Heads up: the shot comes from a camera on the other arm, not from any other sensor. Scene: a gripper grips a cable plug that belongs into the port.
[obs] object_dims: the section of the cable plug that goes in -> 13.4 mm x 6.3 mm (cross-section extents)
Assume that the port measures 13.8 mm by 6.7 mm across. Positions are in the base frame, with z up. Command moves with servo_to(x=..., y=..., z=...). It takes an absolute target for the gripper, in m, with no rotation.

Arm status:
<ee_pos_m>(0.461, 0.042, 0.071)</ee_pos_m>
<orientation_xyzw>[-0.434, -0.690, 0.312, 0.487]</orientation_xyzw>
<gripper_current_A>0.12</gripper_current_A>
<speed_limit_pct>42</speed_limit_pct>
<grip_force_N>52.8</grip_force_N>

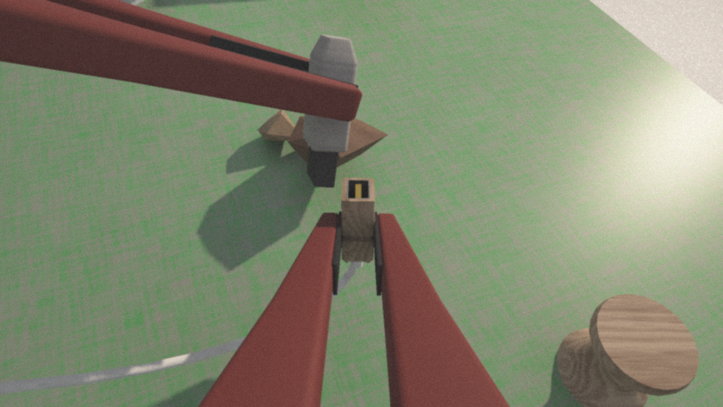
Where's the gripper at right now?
(0.461, 0.042, 0.071)

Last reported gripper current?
0.12 A
